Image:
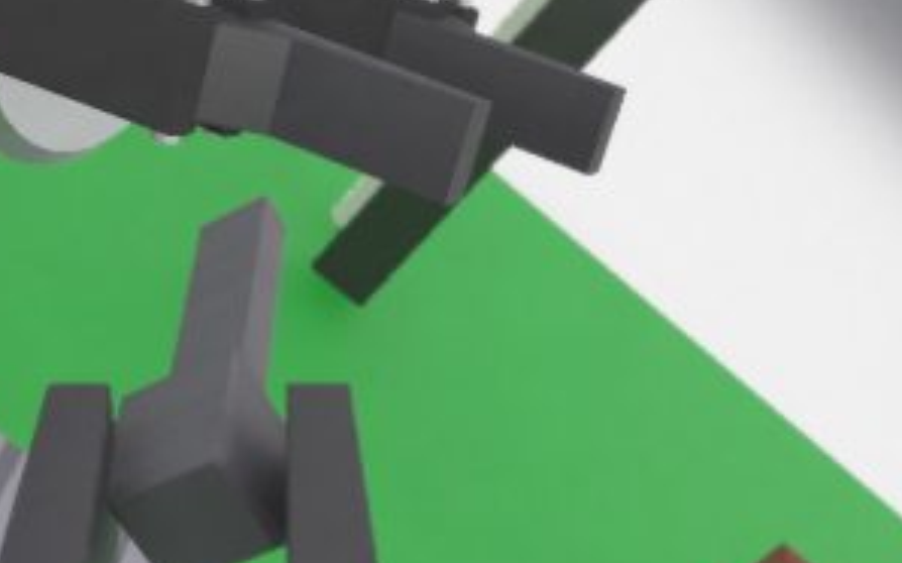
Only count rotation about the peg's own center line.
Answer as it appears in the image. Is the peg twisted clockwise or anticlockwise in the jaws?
anticlockwise

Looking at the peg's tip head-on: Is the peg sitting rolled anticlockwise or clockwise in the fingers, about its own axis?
clockwise
